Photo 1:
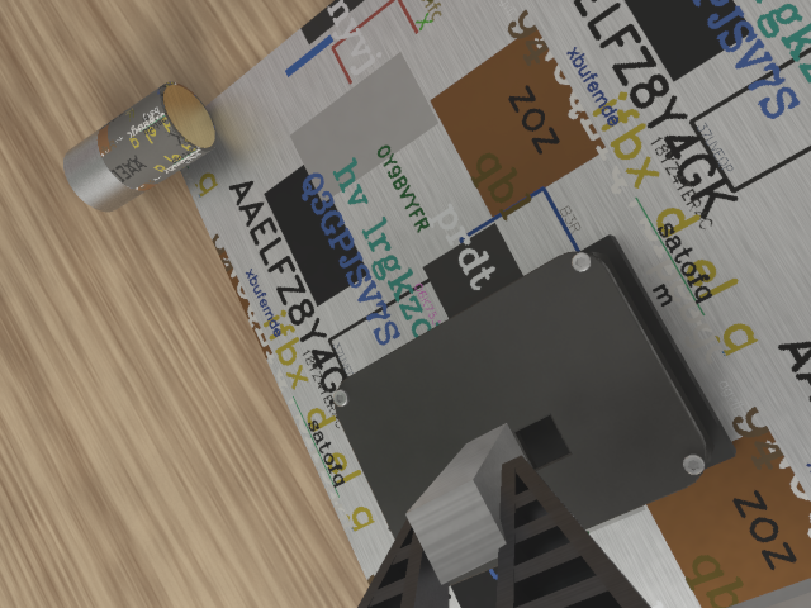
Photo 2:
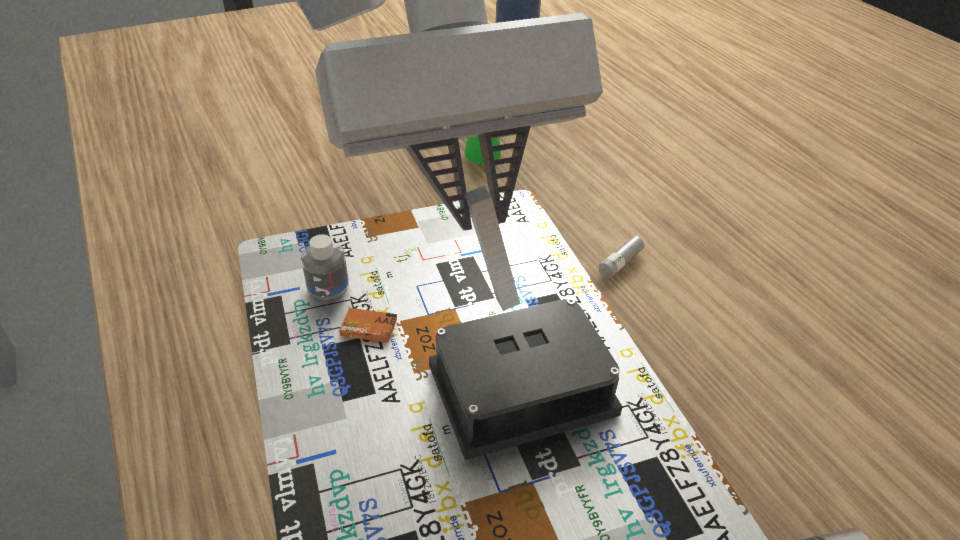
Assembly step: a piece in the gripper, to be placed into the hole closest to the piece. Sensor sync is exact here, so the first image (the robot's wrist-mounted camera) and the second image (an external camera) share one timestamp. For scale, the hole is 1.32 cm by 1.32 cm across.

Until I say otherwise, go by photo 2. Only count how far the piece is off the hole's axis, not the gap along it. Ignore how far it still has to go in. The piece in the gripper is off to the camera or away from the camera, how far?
To the camera, 5.8 mm.
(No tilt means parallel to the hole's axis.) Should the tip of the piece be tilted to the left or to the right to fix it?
The tip should be tilted to the left.
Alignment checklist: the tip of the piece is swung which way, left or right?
right
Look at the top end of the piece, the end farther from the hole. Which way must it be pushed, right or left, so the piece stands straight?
Right
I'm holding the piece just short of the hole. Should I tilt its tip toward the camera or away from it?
Toward the camera.
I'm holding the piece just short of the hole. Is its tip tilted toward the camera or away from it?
Away from the camera.
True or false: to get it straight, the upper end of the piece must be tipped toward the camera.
False
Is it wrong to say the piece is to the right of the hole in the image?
Yes
